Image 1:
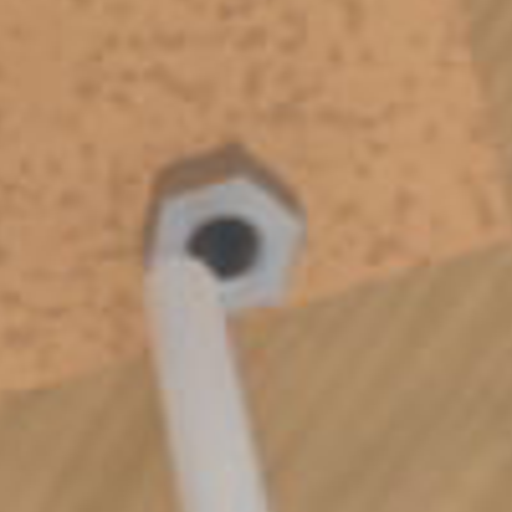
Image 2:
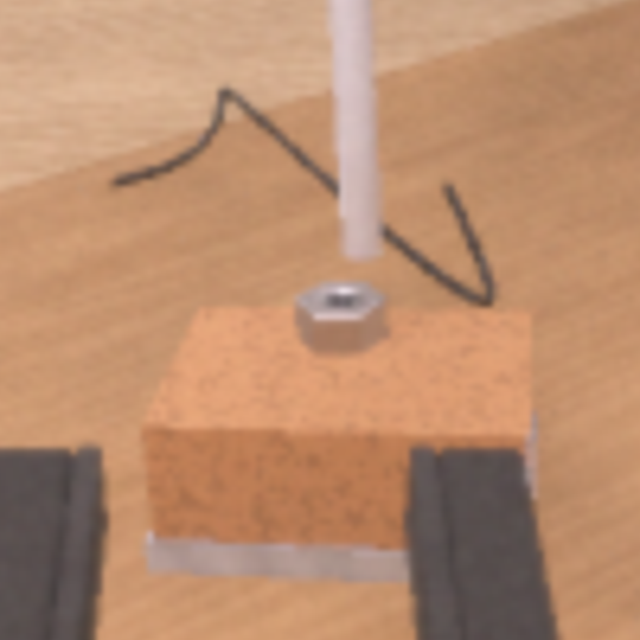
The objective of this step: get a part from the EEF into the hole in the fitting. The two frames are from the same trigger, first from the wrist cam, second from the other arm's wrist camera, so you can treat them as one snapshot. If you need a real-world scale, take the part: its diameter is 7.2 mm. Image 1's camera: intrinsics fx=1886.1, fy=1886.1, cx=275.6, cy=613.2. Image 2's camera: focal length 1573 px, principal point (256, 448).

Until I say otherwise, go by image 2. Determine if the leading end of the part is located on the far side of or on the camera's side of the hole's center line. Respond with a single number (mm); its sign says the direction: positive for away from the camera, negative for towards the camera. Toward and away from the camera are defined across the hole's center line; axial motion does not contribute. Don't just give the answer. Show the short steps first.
Image 2: tip at (362, 252), hole at (341, 297)
Image 1: tip at (179, 287), hole at (225, 253)
Let g be the gap along the axis, d the offset away from image 2's camera, and s the offset to the right in image 2
s ≈ 4.2 mm
In image 2 it looks 7.9 mm out along the axis: 0.92 g + 0.39 d = 7.9
In image 1 it looks 2.4 mm out along the axis: 0.5 g + 0.84 d + 0.22 s = 2.4
Solving: g = 10.5 mm, d = -4.5 mm
So: -4.5
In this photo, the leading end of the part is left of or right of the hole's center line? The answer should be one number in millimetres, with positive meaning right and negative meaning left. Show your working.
Tip at (362, 252), hole at (341, 297)
Gap along the axis ≈ 10.5 mm
Pushed straight in, it lands at (363, 305)
Its miss has a component of 22.5 px right
Scale that way ≈ 5.42 px/mm
Offset = 22.5 / 5.42 = 4.2 mm
So: 4.2
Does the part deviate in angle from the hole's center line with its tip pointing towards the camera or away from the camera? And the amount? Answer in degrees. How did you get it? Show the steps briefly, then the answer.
If it were straight, the part would be seen about 69° from end-on
It's seen about 70° from end-on
Its tail end leans 70 - 69 = 1° away from the camera, so its tip points towards the camera
So: 1° towards
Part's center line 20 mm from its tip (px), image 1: (202, 403)
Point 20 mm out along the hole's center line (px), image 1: (245, 357)
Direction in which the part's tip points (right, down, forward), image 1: [-0.15, -0.65, 0.74]
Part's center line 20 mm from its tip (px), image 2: (357, 143)
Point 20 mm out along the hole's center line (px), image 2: (337, 194)
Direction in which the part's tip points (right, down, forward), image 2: [0.07, 0.89, 0.45]
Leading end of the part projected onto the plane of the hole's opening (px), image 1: (171, 235)
